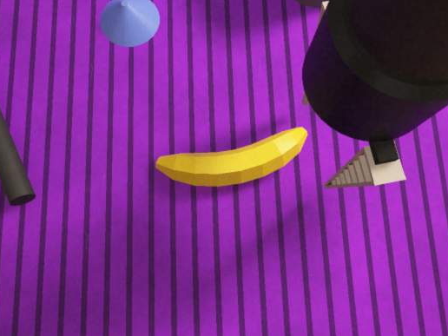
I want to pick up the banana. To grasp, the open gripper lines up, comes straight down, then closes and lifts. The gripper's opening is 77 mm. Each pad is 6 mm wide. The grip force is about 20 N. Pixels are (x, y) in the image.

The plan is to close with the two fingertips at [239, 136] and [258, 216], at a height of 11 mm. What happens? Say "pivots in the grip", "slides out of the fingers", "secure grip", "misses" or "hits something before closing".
secure grip
